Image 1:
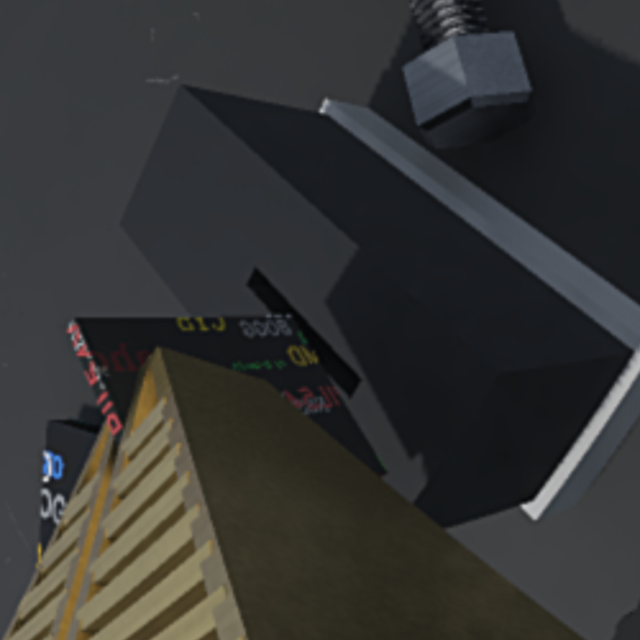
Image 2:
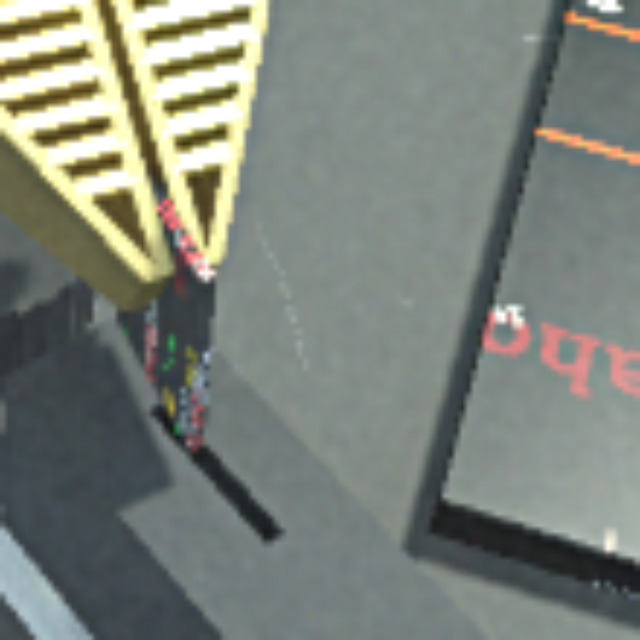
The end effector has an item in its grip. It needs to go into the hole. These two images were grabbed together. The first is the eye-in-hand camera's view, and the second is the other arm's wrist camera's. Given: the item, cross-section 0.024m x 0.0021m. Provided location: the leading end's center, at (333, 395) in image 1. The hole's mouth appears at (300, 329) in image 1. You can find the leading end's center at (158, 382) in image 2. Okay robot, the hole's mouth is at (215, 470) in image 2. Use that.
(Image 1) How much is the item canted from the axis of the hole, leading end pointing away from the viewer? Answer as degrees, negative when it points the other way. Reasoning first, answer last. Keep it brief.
Leading end at (333, 395)
30 mm back along its center line: (128, 418)
If it were straight, that would be at (119, 406)
The difference has a component of 9.1 px toward the viewer
At about 5.7 px/mm, that's 9.1 / 5.7 = 1.6 mm
Its tail end leans asin(1.6 / 30) = 3° that way, so its leading end points away from the viewer
Answer: 3
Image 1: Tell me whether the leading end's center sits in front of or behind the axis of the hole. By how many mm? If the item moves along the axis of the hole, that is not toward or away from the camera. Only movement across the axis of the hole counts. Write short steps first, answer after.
Image 1: leading end at (333, 395), hole at (300, 329)
Image 2: leading end at (158, 382), hole at (215, 470)
Let g be the gap along the axis, d the offset away from image 1's camera, and s the offset downward in image 1
s ≈ 8.6 mm
In image 1 it looks -4.0 mm out along the axis: 0.72 g + 0.7 d - 0.03 s = -4.0
In image 2 it looks -9.4 mm across the axis (right is positive): 1.0 d + 0.05 s = -9.4
Solving: g = 4.4 mm, d = -9.8 mm
Answer: In front, 9.8 mm
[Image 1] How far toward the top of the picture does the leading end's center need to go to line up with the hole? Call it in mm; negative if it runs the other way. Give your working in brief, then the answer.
Leading end at (333, 395), hole at (300, 329)
Gap along the axis ≈ 4.4 mm
Pushed straight in, it lands at (358, 393)
Its miss has a component of 67.0 px toward the bottom of the picture
Scale that way ≈ 7.79 px/mm
Offset = 67.0 / 7.79 = 8.6 mm
Answer: 8.6
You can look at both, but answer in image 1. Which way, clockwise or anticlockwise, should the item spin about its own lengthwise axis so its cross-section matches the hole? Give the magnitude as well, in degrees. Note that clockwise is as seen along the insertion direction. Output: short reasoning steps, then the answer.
Across its leading end, its midline runs from (286, 319) to (383, 477)
Matched to the hole, that would run from (275, 336) to (397, 460)
So it's rolled about 14° clockwise
Answer: Anticlockwise, 14°
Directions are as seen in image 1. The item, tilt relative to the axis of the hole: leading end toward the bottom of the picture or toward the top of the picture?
Up
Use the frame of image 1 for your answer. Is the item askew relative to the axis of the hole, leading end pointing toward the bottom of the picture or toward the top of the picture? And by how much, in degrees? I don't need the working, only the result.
Up, 2°
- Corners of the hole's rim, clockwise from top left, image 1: (255, 266), (362, 379), (350, 399), (246, 284)
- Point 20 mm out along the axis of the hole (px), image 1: (176, 328)
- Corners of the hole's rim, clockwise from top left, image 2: (147, 411), (166, 400), (285, 532), (266, 545)
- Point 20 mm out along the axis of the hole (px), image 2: (231, 376)
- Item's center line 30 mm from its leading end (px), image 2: (167, 222)
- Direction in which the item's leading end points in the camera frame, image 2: [-0.04, 0.75, 0.66]
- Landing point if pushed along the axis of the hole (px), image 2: (155, 402)
